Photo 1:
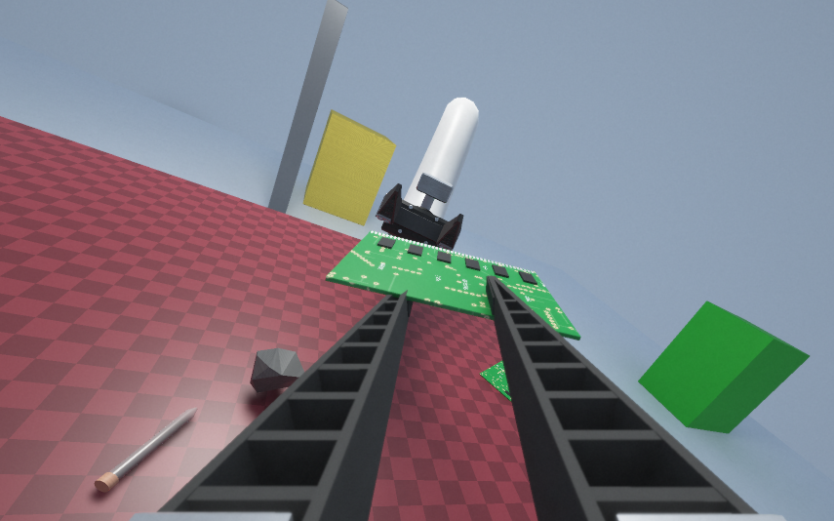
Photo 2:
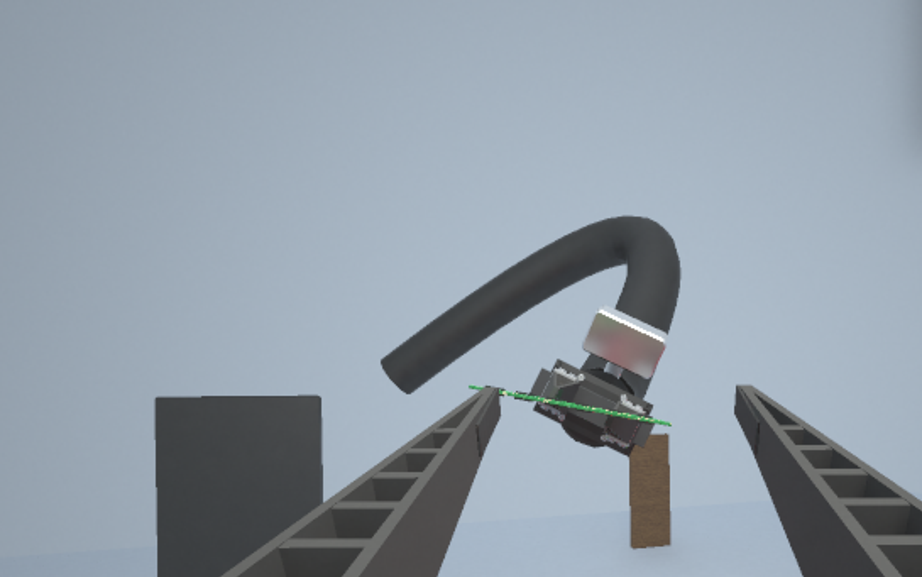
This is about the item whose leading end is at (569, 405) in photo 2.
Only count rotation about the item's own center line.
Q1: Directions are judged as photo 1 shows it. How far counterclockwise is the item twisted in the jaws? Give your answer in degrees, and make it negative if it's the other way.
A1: -15.2
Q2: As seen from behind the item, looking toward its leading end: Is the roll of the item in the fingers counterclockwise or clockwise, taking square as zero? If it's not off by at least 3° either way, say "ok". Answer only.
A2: Clockwise
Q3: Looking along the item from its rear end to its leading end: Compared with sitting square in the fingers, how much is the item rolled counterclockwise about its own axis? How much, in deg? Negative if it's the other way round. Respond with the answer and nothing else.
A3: -15.2
